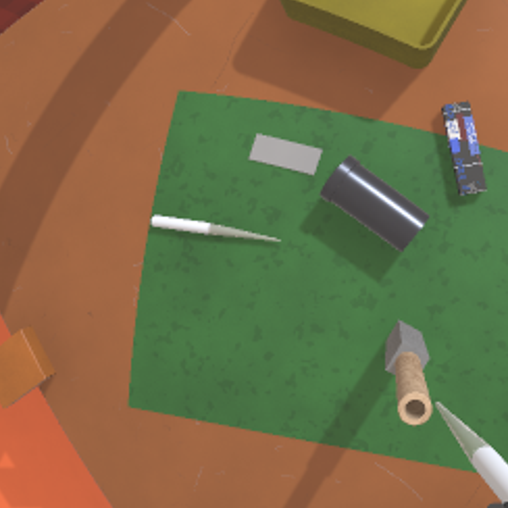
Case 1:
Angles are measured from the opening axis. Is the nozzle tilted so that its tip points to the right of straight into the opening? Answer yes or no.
no
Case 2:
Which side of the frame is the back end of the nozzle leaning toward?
Right
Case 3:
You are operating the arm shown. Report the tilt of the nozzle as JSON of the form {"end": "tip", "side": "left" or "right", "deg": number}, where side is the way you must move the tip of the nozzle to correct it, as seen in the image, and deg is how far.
{"end": "tip", "side": "right", "deg": 10}
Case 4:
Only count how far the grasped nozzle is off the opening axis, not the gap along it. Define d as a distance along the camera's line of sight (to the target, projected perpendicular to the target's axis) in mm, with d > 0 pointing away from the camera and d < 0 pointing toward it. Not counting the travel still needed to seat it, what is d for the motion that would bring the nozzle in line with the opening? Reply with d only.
8.5
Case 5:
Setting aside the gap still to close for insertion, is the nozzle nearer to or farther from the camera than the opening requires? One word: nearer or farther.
nearer
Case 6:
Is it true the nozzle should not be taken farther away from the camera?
No
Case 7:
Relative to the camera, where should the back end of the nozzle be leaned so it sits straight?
Toward the camera
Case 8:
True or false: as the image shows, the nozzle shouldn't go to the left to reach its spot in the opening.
False
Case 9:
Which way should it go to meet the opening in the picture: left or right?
Left
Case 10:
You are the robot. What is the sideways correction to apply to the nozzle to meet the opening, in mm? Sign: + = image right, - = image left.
-9.0 mm
